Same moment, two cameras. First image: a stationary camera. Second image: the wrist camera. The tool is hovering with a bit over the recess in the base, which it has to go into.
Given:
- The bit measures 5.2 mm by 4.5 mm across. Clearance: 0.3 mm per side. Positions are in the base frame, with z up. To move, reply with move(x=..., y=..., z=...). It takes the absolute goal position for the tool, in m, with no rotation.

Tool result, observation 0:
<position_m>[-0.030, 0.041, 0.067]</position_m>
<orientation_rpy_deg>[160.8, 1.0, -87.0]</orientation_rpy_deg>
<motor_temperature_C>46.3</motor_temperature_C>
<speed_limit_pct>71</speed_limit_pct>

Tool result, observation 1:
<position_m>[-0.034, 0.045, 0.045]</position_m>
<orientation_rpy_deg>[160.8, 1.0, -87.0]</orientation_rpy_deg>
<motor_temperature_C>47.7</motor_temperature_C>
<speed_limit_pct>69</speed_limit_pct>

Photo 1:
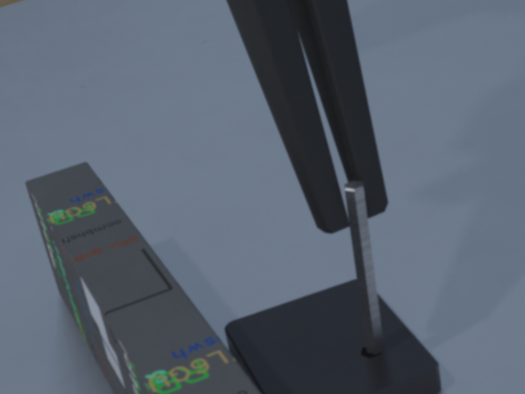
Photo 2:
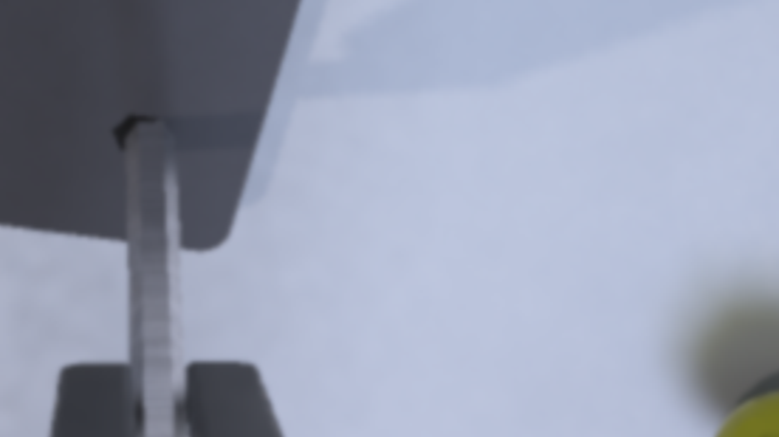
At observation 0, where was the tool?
[-0.030, 0.041, 0.067]
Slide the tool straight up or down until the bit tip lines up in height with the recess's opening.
move(x=-0.034, y=0.045, z=0.045)
